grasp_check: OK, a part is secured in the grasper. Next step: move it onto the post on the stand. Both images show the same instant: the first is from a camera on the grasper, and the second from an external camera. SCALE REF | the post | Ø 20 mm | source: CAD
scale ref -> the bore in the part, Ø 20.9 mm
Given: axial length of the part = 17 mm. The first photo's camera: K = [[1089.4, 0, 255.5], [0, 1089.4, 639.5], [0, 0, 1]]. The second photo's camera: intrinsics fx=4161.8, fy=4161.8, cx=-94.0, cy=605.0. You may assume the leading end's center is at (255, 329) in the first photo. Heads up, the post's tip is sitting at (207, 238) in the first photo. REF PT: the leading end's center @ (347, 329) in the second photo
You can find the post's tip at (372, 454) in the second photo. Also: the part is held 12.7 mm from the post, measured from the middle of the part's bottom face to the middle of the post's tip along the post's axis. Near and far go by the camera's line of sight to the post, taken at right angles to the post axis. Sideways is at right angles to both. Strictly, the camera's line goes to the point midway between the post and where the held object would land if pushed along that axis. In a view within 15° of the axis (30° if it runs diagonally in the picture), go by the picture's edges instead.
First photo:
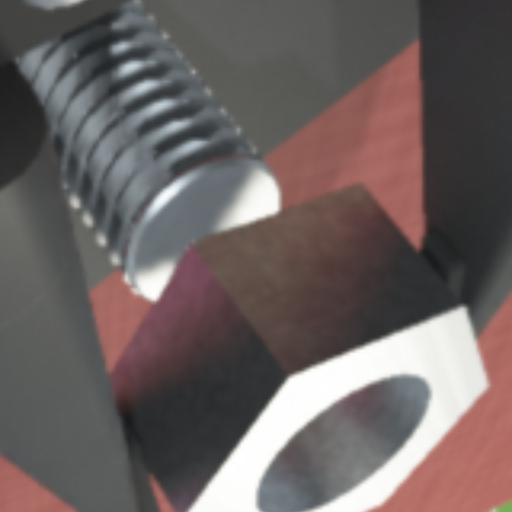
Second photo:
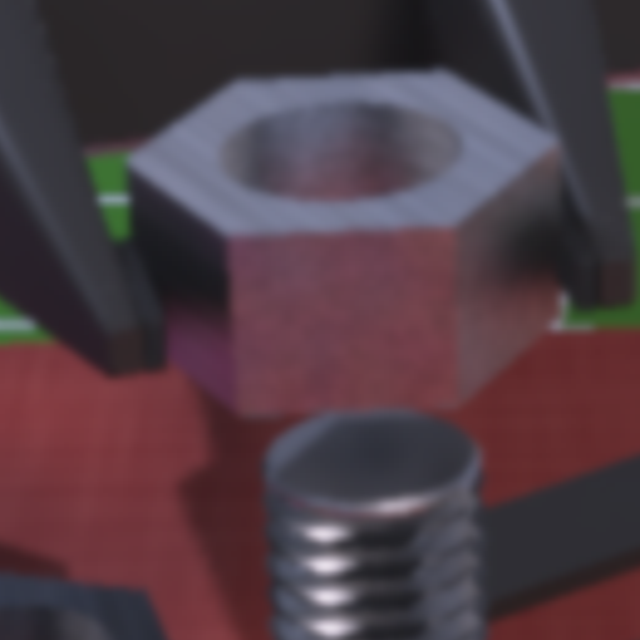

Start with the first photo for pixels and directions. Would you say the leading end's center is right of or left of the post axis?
Left
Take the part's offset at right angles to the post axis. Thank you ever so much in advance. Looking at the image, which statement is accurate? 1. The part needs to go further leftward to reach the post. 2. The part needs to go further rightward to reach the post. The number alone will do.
2
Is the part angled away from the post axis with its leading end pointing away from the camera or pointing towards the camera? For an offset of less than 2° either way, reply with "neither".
neither
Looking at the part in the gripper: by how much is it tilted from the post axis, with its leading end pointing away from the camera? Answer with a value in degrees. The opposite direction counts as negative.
0
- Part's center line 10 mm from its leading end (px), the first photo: (306, 399)
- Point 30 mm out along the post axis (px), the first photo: (359, 443)
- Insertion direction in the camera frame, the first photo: [-0.52, -0.80, 0.31]
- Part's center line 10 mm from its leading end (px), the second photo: (343, 225)
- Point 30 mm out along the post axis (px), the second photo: (360, 145)
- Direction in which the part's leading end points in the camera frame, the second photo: [0.09, 0.86, 0.50]
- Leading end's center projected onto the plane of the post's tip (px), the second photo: (352, 457)
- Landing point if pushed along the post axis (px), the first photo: (193, 245)
